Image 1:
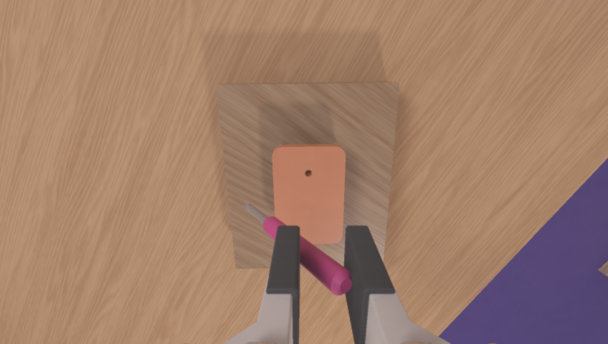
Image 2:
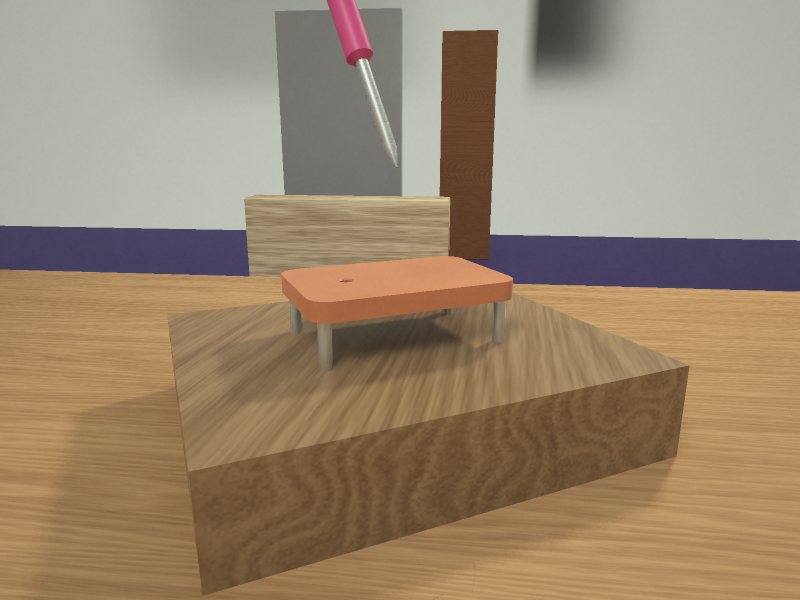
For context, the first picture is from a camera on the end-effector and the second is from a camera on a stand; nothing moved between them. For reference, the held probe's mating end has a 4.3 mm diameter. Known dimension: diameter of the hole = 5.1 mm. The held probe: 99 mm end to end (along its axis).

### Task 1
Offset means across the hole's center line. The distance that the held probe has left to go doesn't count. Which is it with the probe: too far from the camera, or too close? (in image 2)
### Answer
Too close to the camera, 35.4 mm.
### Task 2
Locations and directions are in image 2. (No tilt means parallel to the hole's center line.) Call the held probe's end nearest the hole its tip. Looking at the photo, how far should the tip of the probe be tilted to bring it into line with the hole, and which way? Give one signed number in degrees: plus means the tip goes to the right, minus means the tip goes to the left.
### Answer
-16.1°
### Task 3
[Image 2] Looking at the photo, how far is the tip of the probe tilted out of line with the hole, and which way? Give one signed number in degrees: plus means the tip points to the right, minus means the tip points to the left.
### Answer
16.1°
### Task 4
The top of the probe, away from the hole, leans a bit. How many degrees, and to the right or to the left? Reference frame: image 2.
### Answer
16.1° to the left
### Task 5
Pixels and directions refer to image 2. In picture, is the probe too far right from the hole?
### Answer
Yes
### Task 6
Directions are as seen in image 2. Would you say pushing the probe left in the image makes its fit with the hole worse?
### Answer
No
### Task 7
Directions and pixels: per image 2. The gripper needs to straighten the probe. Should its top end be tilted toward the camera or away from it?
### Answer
toward
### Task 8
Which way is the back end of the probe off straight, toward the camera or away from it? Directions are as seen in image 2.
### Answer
Away from the camera, by 26.4°.
